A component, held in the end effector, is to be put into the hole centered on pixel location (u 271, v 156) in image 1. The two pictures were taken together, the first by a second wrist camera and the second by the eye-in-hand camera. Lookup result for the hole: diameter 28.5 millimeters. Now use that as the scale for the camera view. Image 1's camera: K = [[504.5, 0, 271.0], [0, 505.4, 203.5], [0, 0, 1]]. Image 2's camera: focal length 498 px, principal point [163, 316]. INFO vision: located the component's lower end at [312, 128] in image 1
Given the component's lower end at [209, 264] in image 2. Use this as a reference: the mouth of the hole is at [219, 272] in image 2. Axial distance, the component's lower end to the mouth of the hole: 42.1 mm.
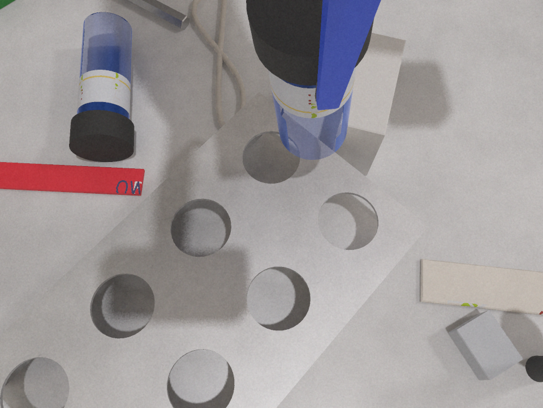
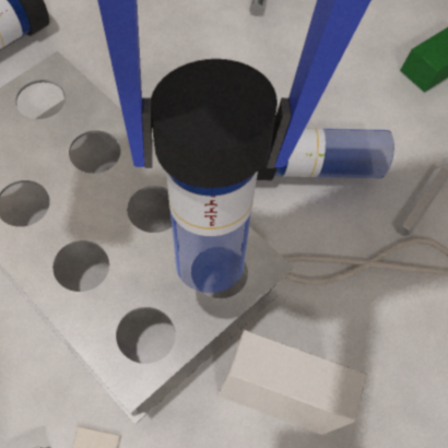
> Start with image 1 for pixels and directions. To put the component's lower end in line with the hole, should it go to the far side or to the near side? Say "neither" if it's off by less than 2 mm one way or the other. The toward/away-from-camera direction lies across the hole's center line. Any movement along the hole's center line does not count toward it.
far side

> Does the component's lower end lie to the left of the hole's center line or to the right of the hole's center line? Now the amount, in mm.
right, 17.5 mm

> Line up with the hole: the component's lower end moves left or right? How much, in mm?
left, 17.5 mm

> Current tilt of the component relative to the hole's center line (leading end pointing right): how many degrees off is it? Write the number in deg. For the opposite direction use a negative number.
5

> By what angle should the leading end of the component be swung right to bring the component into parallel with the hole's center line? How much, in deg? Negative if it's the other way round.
-5

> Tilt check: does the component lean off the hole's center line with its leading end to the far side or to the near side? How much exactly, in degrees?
far side, 5°

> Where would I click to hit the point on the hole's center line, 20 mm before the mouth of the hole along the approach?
[271, 137]

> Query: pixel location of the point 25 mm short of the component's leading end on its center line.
[312, 100]

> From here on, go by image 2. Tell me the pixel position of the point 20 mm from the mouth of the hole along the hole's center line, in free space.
[224, 253]

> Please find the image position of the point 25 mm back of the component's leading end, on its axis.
[210, 227]

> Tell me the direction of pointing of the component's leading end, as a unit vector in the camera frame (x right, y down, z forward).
[0.07, 0.43, 0.90]

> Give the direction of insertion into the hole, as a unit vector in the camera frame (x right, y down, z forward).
[0.00, 0.34, 0.94]

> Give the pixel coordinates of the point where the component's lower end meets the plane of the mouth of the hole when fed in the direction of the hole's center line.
[202, 302]

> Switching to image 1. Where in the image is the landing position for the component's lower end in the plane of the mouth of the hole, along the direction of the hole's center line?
[305, 170]
